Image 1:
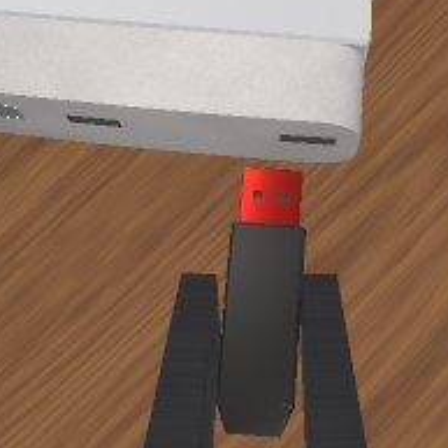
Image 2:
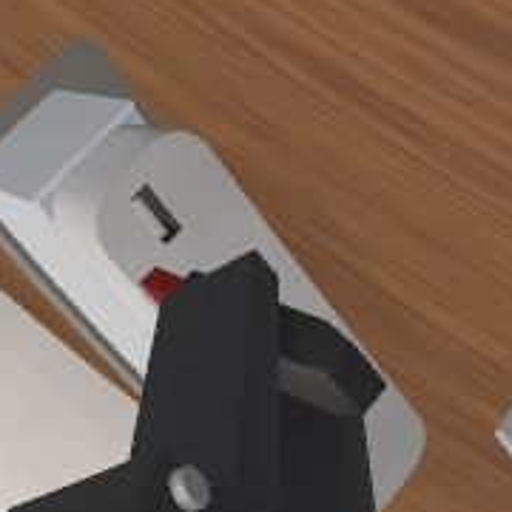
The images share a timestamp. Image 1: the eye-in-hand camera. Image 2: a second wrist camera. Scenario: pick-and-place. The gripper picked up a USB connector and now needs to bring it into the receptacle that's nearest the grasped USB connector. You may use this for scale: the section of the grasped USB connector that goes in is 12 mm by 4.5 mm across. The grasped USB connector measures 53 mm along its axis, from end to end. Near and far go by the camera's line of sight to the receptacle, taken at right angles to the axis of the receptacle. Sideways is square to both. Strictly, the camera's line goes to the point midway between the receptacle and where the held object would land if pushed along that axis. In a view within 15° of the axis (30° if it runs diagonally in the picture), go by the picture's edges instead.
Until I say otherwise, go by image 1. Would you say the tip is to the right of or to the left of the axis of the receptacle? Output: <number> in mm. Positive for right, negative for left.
-6.7

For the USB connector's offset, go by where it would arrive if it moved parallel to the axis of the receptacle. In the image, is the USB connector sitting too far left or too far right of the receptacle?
Left

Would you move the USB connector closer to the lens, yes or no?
No

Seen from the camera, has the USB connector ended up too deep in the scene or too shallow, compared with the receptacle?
Too shallow

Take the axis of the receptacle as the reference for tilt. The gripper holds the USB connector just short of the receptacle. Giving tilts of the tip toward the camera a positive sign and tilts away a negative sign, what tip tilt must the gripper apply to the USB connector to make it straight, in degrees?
+1.8°

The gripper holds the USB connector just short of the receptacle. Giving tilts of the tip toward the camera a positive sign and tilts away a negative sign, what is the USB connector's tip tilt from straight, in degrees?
-1.8°

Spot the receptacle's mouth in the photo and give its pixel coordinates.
x=307, y=140

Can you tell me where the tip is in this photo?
x=273, y=171

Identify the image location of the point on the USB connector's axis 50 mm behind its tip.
x=254, y=418

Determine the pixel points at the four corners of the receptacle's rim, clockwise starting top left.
x=279, y=134, x=336, y=138, x=335, y=145, x=279, y=141

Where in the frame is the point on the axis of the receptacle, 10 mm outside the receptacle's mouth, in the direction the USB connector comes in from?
x=304, y=183

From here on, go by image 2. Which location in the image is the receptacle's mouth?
x=156, y=214

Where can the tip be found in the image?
x=165, y=295

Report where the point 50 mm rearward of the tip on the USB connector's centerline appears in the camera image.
x=343, y=374

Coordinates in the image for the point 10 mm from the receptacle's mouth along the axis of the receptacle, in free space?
x=184, y=223

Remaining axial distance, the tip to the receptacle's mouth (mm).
11.3 mm

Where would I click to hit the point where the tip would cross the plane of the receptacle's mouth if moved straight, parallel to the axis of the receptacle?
x=134, y=282

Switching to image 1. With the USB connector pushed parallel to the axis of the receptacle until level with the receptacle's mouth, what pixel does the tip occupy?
x=277, y=119
